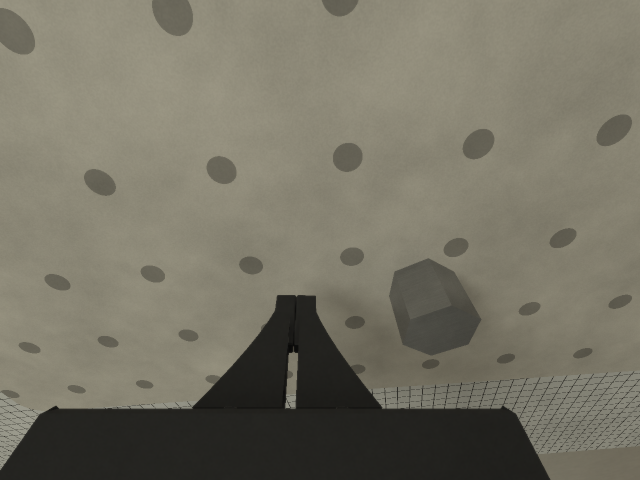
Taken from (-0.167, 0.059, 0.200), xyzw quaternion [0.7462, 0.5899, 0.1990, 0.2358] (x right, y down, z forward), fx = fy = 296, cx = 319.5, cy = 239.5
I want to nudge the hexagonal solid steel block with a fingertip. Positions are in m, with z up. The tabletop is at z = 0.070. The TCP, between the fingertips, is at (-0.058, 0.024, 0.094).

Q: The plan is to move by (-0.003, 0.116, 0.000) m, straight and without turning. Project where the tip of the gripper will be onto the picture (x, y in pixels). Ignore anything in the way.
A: (535, 252)

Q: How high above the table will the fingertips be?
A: 0.024 m

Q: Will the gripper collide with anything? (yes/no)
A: no
